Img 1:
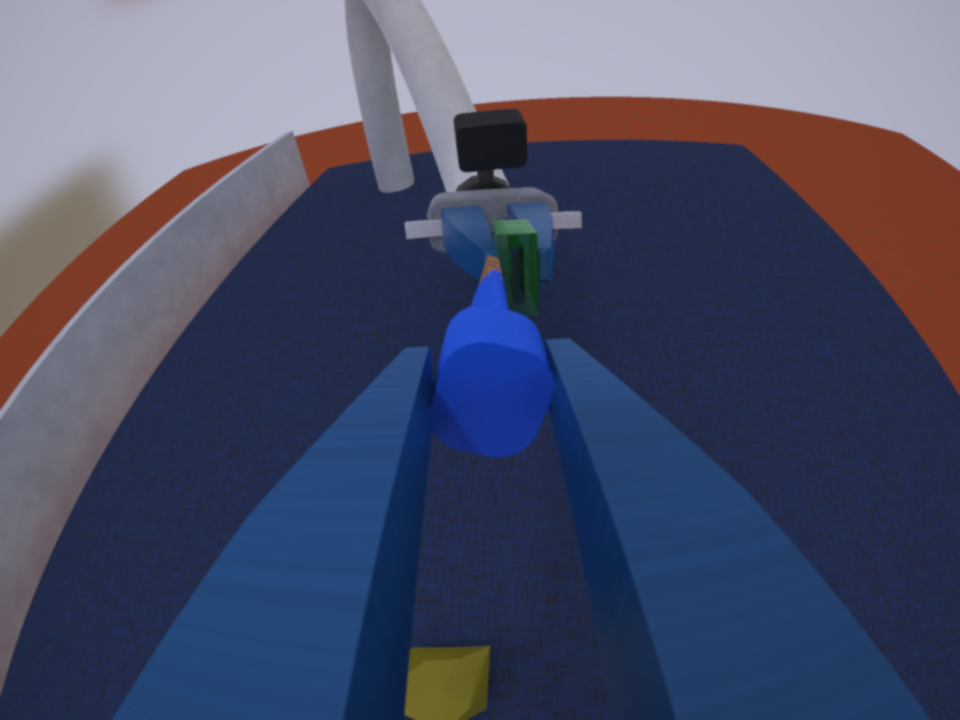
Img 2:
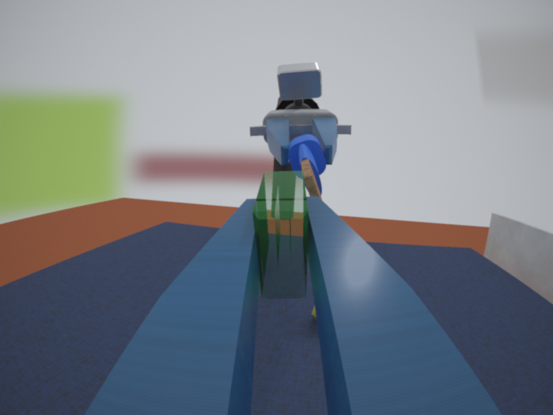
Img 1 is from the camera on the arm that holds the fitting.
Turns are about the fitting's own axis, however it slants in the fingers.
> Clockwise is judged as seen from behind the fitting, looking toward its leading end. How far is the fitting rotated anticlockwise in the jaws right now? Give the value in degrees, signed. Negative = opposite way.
-19
